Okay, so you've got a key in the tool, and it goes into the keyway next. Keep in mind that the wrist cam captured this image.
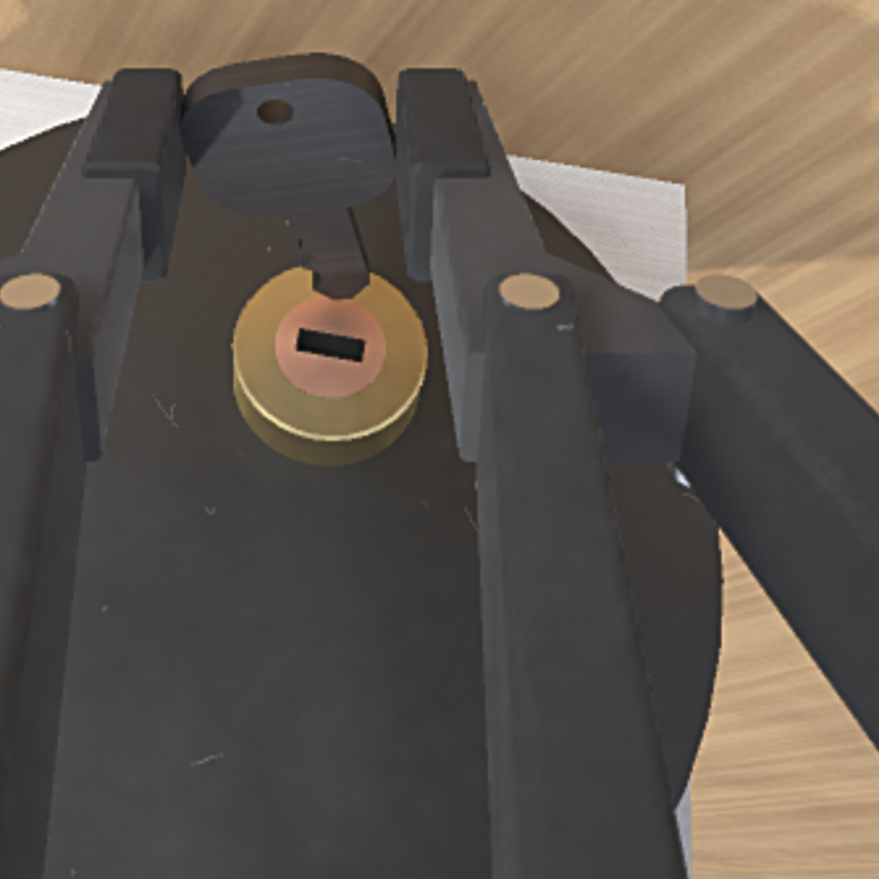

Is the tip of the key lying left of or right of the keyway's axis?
Right
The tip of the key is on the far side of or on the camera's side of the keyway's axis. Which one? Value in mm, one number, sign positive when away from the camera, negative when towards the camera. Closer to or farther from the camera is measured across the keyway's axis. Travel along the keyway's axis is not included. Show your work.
Tip at [343, 290], keyway at [330, 345]
Gap along the axis ≈ 3.4 mm
Pushed straight in, it lands at [341, 303]
Its miss has a component of 43.3 px away from the camera
Scale that way ≈ 6.98 px/mm
Offset = 43.3 / 6.98 = 6.2 mm
Answer: 6.2
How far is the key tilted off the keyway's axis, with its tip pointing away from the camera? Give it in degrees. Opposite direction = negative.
-3
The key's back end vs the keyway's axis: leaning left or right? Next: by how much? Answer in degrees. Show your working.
Tip at [343, 290]
30 mm back along its center line: [291, 144]
If it were straight, that would be at [359, 157]
The difference has a component of 69.4 px left
At about 9.04 px/mm, that's 69.4 / 9.04 = 7.7 mm
Its back end leans asin(7.7 / 30) = 15° that way, so its tip points right
Answer: Left, 15°
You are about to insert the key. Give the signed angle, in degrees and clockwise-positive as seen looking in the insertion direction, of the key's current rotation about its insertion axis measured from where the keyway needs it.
-10°
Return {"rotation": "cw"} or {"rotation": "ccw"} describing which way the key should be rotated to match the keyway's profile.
{"rotation": "cw"}
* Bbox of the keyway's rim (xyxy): [294, 327, 366, 363]
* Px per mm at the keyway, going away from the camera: 7.1
